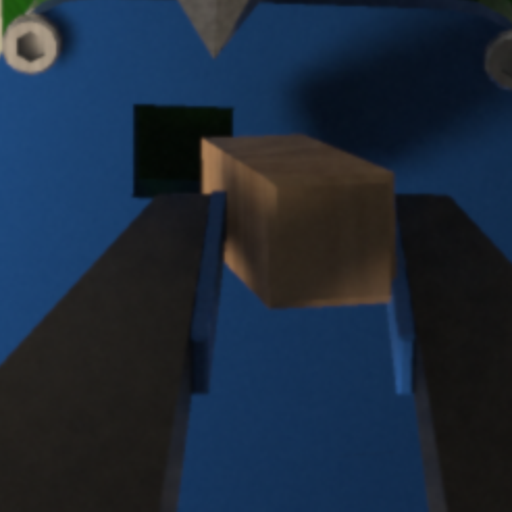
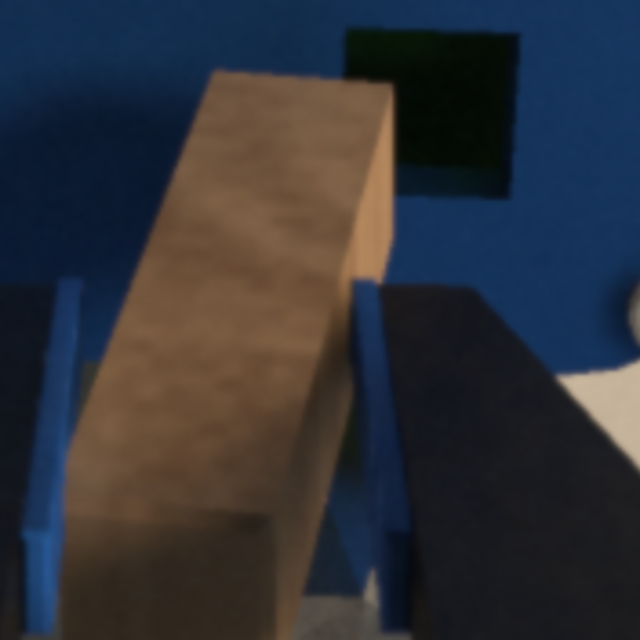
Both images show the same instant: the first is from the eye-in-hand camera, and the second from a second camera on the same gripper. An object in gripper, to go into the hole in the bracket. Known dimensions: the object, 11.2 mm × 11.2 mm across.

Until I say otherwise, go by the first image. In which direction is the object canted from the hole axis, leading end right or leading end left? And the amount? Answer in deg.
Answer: 9° left

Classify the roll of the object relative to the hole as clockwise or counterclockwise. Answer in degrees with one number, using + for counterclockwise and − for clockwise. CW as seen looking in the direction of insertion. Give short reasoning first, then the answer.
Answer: Across its leading end, its midline runs from (251,142) to (253,230)
Matched to the hole, that would run from (252,142) to (251,230)
So it's rolled about 2° counterclockwise
Final answer: 2

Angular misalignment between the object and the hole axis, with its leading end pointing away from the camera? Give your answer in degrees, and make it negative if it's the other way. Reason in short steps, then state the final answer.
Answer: Leading end at (252,186)
30 mm back along its center line: (303,221)
If it were straight, that would be at (243,298)
The difference has a component of 78.5 px towards the camera
At about 9.99 px/mm, that's 78.5 / 9.99 = 7.9 mm
Its tail end leans asin(7.9 / 30) = 15° that way, so its leading end points away from the camera
Final answer: 15

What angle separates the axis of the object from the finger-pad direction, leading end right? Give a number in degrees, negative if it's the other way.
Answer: -11

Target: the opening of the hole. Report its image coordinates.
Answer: (182,152)

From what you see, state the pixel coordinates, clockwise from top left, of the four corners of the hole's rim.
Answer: (133,103), (233,107), (231,201), (132,198)

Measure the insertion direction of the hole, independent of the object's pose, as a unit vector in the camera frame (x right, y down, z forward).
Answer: [0.00, -0.25, 0.97]

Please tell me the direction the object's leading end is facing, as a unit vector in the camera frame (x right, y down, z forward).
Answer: [-0.19, -0.01, 0.98]

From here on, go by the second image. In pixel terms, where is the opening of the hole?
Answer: (428,114)

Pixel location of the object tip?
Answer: (305,149)

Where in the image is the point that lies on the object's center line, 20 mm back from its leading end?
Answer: (248,332)

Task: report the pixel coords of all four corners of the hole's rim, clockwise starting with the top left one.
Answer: (344,26), (521,32), (510,200), (336,194)

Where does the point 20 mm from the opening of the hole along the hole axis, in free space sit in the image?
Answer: (451,214)

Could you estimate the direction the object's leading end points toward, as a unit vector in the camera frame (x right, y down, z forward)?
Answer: [0.19, -0.47, 0.86]

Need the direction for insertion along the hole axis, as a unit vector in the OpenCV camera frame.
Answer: [0.00, -0.25, 0.97]

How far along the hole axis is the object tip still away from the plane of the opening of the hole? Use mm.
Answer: 9.4 mm

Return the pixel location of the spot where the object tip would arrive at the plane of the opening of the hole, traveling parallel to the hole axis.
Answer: (301,105)

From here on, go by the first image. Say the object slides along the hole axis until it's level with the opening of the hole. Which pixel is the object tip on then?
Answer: (254,158)
